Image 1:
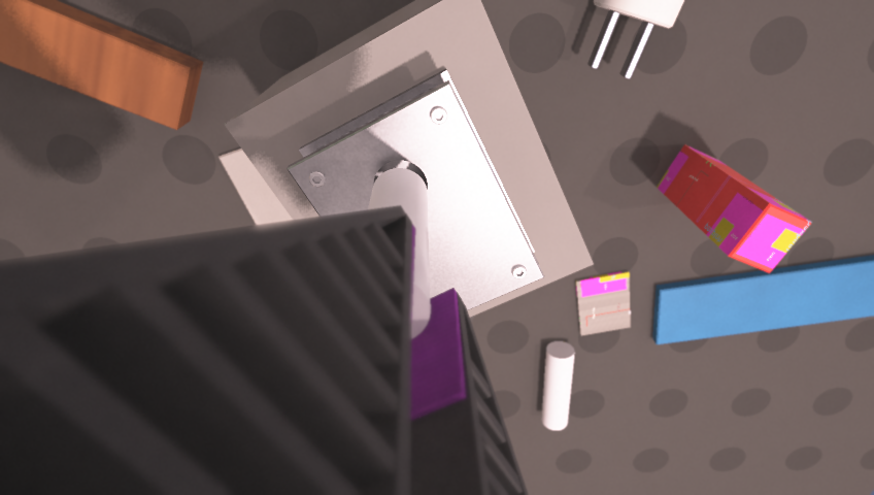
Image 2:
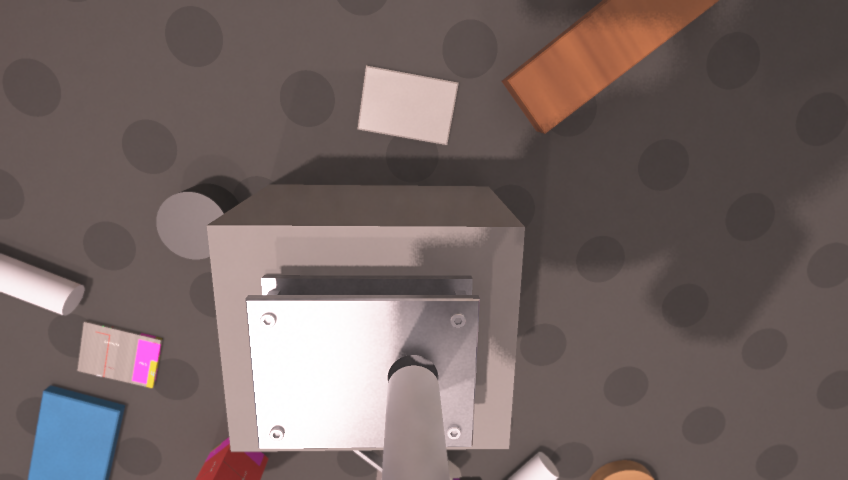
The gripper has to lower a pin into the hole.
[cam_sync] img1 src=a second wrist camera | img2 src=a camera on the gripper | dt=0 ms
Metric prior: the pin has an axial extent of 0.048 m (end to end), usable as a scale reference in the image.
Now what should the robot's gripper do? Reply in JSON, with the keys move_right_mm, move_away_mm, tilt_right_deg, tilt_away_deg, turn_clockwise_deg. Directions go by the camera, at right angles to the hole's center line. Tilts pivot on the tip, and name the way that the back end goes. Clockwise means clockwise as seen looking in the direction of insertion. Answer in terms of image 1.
{"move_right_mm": 0.0, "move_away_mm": 0.0, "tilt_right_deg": 0, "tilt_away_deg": 0, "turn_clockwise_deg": 0}
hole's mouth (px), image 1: (400, 186)
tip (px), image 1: (399, 194)
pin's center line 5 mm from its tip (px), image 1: (399, 202)
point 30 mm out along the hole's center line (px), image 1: (395, 243)
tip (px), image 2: (413, 388)
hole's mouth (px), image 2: (413, 377)
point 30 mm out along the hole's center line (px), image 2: (414, 455)
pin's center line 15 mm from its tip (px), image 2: (414, 425)
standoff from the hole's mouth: 5.1 mm
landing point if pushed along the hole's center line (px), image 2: (413, 377)
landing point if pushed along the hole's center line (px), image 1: (400, 186)
